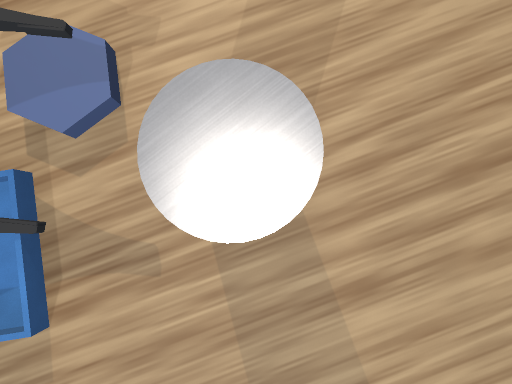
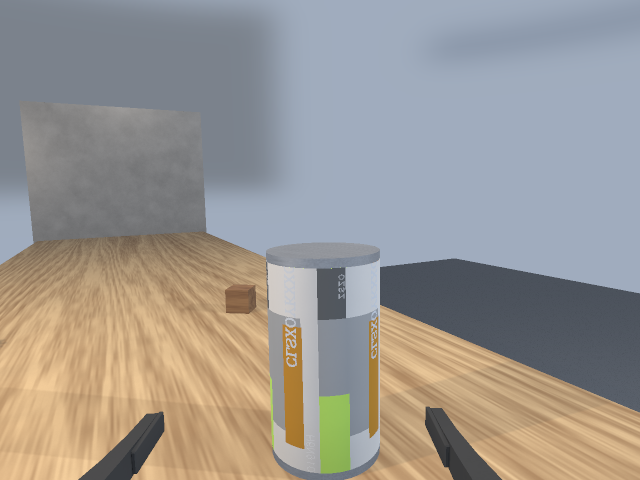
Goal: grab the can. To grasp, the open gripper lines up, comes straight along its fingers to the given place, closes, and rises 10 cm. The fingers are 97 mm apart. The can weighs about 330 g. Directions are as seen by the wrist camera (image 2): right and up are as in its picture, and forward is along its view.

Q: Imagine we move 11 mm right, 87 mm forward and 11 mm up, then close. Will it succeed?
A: Yes.

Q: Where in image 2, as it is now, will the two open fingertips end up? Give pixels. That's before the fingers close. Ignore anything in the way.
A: (239, 336) and (406, 333)

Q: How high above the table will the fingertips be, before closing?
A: 73 mm
